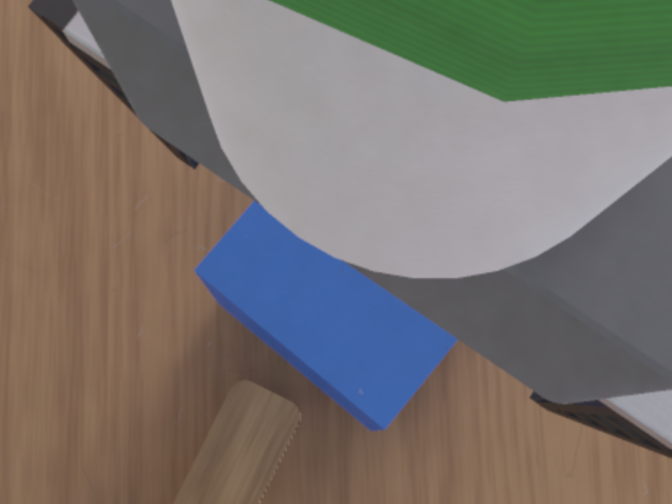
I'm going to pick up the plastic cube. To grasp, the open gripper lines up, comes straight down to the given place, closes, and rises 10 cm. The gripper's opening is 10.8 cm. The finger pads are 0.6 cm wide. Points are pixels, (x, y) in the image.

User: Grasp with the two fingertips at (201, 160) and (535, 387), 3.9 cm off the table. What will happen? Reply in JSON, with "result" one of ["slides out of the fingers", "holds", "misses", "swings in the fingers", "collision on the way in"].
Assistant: {"result": "holds"}
